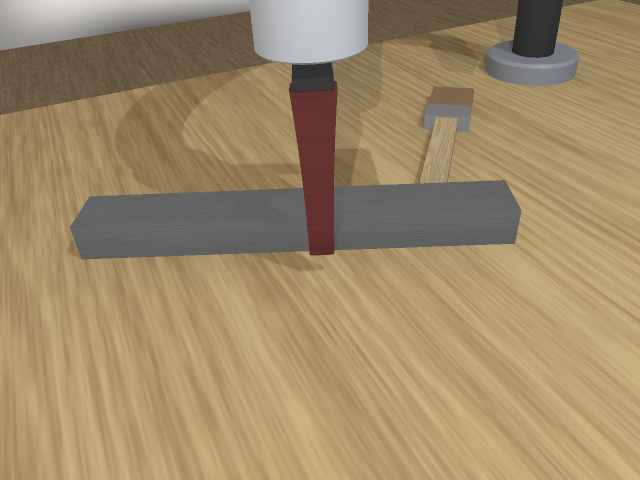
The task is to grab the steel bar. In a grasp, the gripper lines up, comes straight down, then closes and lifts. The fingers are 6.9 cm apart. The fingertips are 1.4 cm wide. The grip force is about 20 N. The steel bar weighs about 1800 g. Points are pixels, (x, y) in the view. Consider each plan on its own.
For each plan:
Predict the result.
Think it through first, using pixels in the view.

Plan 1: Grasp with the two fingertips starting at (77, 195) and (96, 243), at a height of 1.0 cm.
Way in: a finger hits the steel bar at (99, 222).
Answer: A finger hits the steel bar on the way in.

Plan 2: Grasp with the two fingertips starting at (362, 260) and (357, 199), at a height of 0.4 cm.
Way in: clear.
The fingers overlap it by 2.0 cm from their tips.
Width at the pads: 3.5 cm
Once gripped, the pads press on it head-on.
Weight: about 1800 g
Center of mass: (295, 219), 4.0 cm horizontally from the middle of where it's gripped
That's more twist than the pads can resist.
Answer: It swings in the fingers, since they grip too far from its center of mass.
